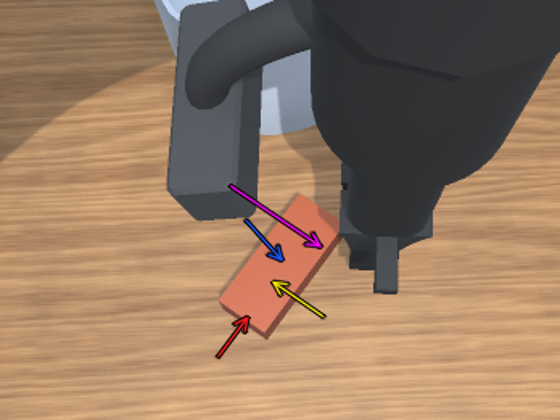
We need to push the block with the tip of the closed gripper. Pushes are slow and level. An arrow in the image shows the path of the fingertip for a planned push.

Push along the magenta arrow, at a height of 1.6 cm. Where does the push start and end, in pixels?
From (230, 185) to (319, 246)

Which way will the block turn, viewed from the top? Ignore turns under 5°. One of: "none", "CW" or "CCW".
CW
